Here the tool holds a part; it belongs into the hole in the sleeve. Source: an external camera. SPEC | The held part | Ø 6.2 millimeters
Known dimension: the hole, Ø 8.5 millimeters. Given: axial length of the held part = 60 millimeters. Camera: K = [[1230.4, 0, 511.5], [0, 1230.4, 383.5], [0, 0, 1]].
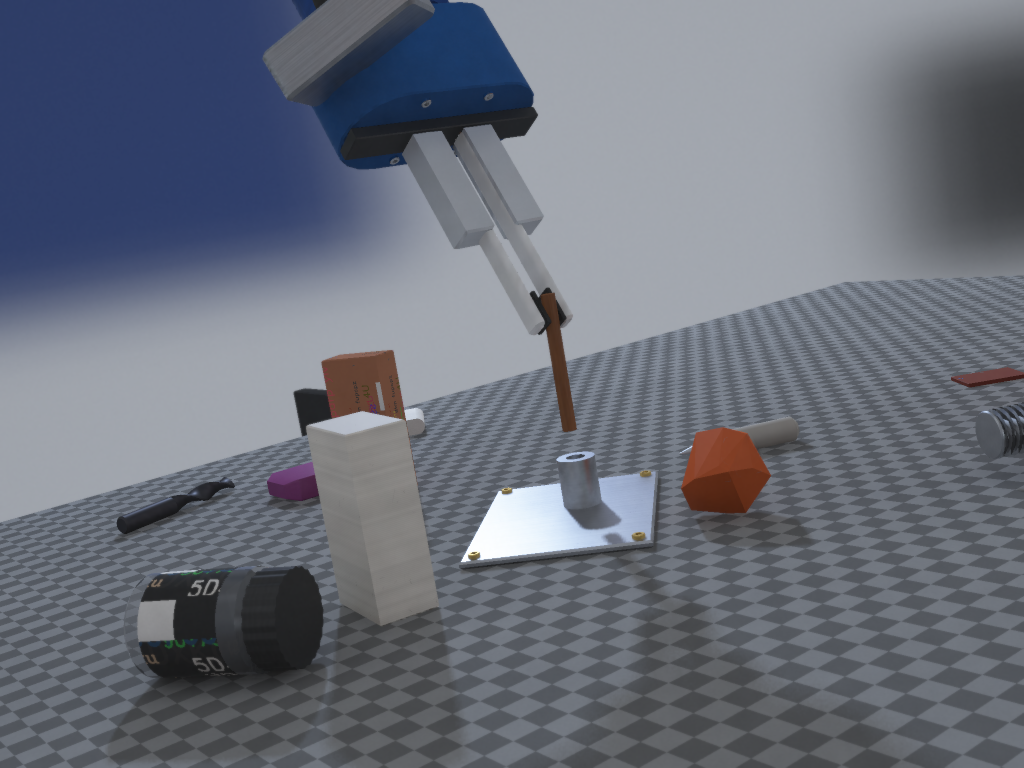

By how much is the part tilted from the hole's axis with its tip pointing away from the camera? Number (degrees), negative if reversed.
0

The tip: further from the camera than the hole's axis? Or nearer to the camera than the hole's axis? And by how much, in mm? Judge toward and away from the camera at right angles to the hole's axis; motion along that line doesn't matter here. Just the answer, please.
further, 0.7 mm

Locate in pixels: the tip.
(569, 429)

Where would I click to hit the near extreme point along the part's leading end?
(570, 431)

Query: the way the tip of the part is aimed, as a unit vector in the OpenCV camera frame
[0.17, 0.97, 0.16]

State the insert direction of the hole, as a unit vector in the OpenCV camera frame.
[0.16, 0.97, 0.16]

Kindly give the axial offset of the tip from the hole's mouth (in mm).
12.0 mm

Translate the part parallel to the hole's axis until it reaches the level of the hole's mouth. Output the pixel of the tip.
(574, 456)

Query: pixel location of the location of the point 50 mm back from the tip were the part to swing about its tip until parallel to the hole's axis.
(551, 316)
